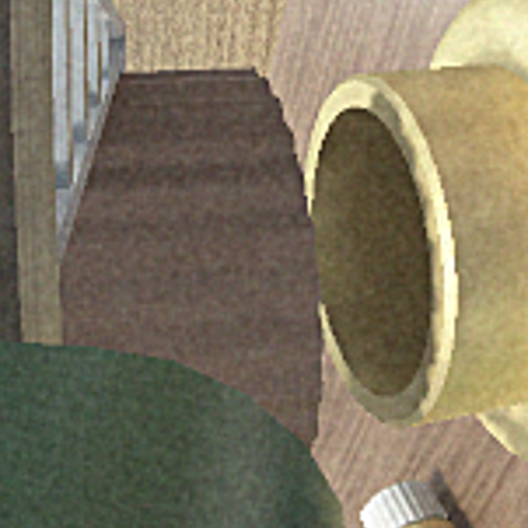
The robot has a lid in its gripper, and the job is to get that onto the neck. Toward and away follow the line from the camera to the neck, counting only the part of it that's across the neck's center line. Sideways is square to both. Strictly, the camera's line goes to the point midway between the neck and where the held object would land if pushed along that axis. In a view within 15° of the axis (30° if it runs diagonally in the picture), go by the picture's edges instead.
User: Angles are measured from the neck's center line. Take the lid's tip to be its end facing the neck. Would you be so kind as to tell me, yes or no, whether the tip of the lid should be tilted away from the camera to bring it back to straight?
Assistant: Yes
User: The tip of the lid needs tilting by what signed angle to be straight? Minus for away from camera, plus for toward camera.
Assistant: -3.9°
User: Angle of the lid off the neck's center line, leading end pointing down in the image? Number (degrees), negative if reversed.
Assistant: 1.5
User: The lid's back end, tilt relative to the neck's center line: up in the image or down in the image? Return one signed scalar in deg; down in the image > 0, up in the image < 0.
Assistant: -1.5
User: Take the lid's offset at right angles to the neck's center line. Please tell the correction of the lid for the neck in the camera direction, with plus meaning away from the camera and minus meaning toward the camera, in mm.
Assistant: -4.1 mm
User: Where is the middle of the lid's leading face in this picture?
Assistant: (259, 278)
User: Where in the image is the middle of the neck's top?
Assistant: (365, 252)
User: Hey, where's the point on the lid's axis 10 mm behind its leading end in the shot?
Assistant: (158, 286)
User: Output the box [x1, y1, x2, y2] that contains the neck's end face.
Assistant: [303, 81, 444, 421]
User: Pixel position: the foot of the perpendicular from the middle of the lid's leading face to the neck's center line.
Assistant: (270, 264)
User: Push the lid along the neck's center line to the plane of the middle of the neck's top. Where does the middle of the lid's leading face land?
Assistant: (351, 267)
